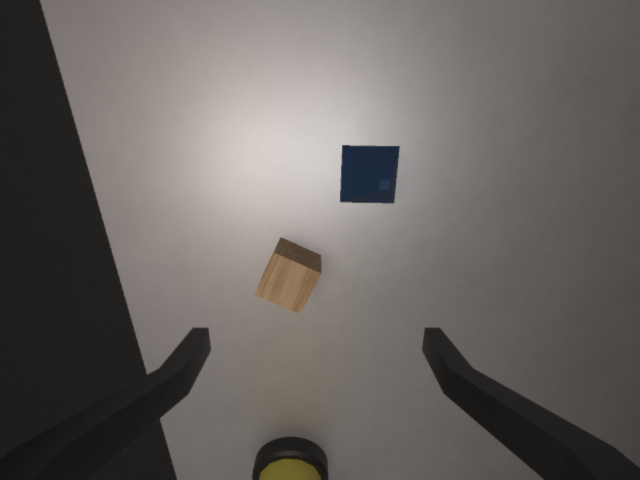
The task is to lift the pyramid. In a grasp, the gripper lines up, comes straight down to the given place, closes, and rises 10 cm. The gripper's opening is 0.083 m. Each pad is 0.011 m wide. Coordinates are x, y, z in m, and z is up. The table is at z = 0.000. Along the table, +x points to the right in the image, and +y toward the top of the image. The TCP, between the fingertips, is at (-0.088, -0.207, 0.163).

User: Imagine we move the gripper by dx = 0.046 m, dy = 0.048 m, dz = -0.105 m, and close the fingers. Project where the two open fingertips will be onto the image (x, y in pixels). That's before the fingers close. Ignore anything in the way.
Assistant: (323, 180) and (445, 181)

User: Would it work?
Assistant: Yes.

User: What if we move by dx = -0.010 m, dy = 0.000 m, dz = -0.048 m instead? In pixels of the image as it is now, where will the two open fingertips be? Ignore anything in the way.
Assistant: (222, 283) and (375, 283)

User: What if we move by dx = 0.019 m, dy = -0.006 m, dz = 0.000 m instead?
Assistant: (259, 351) and (469, 351)
